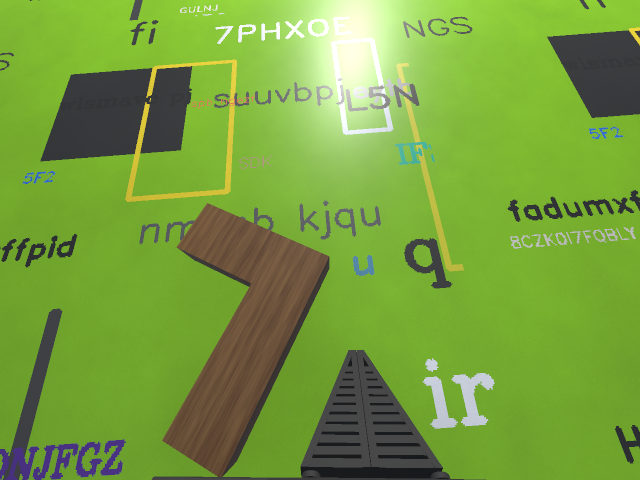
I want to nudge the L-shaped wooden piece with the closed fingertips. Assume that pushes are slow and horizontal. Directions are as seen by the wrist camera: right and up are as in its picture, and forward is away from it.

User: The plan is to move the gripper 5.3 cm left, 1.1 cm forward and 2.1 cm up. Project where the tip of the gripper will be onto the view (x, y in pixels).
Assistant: (243, 307)

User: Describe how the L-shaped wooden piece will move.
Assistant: It slides along with almost no turn.
